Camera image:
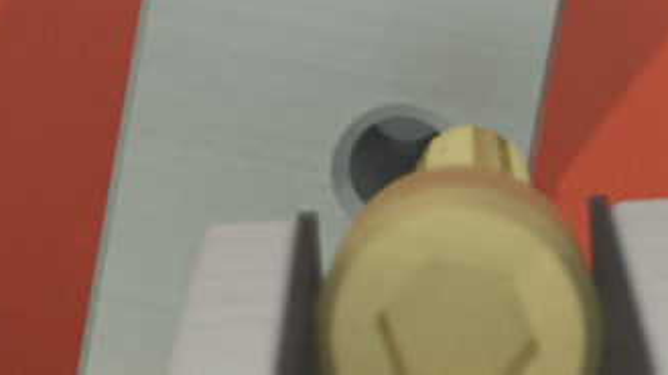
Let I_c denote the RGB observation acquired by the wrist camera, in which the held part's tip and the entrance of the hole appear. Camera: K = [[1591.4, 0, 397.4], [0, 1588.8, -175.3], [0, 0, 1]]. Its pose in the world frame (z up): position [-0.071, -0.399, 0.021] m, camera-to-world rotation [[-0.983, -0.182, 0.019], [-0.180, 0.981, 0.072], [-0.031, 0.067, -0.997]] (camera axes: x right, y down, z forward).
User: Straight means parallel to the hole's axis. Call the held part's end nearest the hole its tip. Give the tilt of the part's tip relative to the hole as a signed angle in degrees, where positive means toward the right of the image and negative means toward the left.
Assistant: +2°

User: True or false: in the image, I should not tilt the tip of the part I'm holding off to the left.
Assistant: False

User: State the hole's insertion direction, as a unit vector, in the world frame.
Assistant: [0.00, 0.00, -1.00]

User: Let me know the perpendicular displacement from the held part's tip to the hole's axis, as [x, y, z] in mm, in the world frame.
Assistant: [7.0, 6.4, 0.0]

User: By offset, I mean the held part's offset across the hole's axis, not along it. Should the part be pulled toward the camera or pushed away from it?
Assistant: pushed

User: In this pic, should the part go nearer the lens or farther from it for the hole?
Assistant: Farther

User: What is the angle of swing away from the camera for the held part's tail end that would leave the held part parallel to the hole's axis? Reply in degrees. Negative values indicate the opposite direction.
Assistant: 8

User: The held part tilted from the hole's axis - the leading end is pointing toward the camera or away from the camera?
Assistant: Away

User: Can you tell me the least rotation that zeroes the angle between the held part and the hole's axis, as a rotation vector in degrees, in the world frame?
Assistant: [-7, -3, 0]

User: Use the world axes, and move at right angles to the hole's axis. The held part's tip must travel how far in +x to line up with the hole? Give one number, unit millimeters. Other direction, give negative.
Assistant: 7

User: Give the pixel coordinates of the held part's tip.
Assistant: (471, 180)

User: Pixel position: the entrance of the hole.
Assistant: (400, 172)

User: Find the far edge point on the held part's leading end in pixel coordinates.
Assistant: (470, 236)

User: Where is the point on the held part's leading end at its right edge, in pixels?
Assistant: (526, 183)

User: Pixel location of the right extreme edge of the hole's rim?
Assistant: (453, 174)

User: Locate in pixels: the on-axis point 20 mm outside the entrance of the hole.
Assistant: (395, 226)

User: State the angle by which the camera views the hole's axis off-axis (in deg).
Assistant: 16

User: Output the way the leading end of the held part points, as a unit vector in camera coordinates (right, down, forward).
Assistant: [0.06, 0.07, 1.00]

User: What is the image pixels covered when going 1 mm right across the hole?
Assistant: 8.5

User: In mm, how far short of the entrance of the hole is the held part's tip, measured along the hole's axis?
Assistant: 20 mm

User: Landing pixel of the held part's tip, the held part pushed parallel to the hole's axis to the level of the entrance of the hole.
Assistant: (469, 131)
